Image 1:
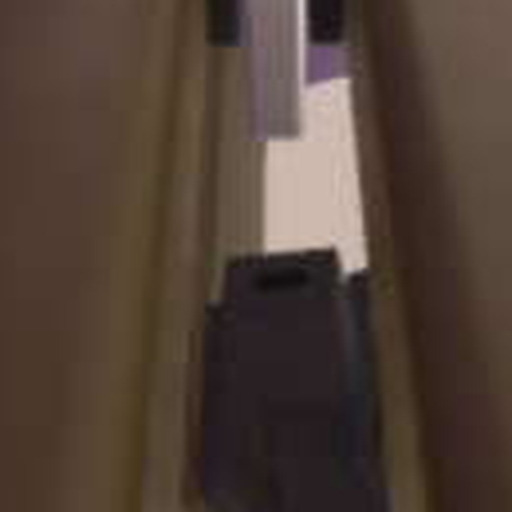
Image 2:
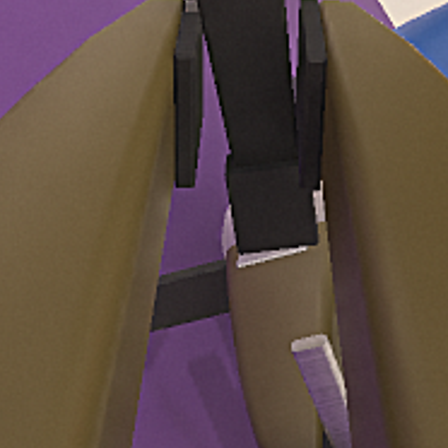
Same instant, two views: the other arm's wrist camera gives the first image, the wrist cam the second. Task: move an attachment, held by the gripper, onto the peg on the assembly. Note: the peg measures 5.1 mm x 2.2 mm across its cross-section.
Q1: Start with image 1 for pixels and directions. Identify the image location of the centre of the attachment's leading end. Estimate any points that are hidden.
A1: [279, 280]
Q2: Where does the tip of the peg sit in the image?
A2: [276, 130]
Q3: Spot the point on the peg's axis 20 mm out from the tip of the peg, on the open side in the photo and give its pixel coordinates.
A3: [279, 262]
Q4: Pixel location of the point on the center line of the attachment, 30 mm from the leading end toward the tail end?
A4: [333, 502]
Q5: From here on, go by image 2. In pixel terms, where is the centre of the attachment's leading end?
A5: [278, 238]
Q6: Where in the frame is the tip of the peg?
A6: [309, 342]
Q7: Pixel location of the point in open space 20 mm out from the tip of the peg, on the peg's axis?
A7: [262, 228]
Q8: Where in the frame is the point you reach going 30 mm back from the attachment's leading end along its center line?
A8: [245, 24]
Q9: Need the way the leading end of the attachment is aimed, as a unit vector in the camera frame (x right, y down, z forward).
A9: [0.15, 0.96, 0.24]
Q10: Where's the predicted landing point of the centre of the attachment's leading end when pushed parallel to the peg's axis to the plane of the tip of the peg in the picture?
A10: [306, 308]
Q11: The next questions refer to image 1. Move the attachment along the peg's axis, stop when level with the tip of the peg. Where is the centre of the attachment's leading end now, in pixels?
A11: [277, 192]
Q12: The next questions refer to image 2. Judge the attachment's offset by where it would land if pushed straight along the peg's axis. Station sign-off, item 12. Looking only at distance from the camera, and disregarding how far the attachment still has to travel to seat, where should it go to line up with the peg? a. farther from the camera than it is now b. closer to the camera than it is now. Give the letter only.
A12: b
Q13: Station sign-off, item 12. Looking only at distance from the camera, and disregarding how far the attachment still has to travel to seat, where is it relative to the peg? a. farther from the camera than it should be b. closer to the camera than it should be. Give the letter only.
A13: a
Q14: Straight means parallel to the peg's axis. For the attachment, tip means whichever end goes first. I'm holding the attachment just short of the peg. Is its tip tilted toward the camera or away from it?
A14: Toward the camera.
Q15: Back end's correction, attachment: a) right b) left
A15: b
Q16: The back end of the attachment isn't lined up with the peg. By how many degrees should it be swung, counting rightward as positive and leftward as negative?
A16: -12°
